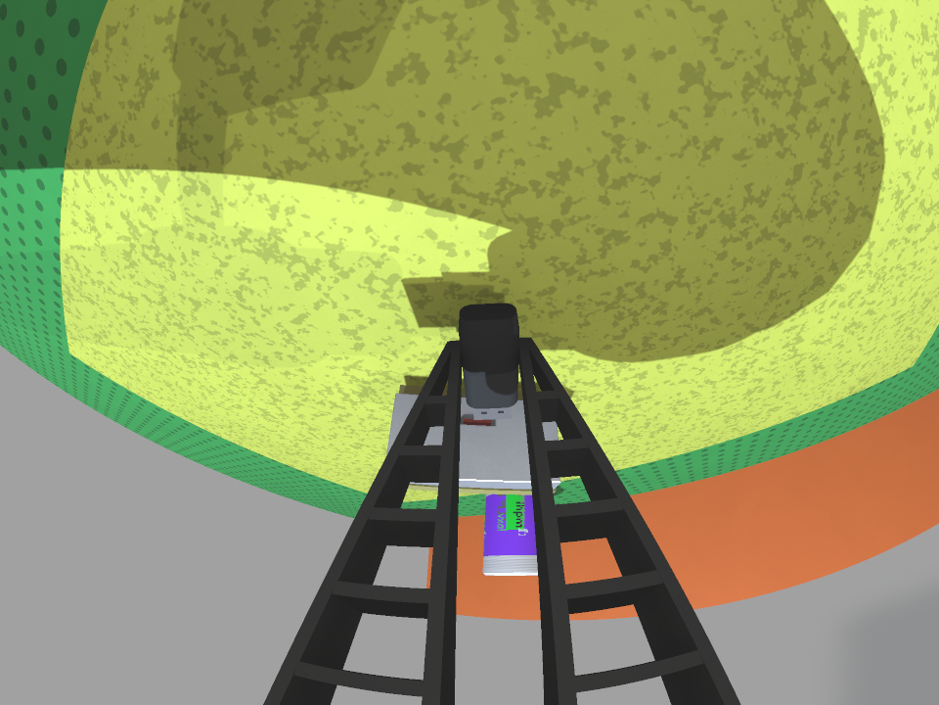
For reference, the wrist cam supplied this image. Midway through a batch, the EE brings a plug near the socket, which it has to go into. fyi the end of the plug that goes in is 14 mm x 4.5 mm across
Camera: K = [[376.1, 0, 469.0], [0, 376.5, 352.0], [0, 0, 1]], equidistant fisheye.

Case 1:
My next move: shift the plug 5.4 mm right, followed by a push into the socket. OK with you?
Not yet. That move goes the wrong way. Swing the plug's rear end 9° right and 14° closer to the camera, pivoting on its leading end. Move the plug 5.4 mm left. Then slide it straight in.
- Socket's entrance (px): [477, 419]
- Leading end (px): [492, 415]
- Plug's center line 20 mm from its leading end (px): [491, 377]
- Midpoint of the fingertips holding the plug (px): [489, 345]
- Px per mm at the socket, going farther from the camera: 2.3
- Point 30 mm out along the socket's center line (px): [482, 382]
